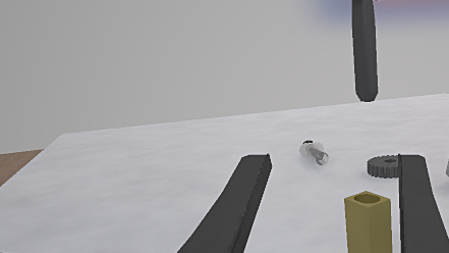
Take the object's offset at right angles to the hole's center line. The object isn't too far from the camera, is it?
No, it isn't.
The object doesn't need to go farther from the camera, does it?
Yes, it does.
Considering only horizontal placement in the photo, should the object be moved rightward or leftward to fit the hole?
It should be moved leftward.
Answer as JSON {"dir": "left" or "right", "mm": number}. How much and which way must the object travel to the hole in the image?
{"dir": "left", "mm": 2.6}
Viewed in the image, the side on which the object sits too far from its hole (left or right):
Right
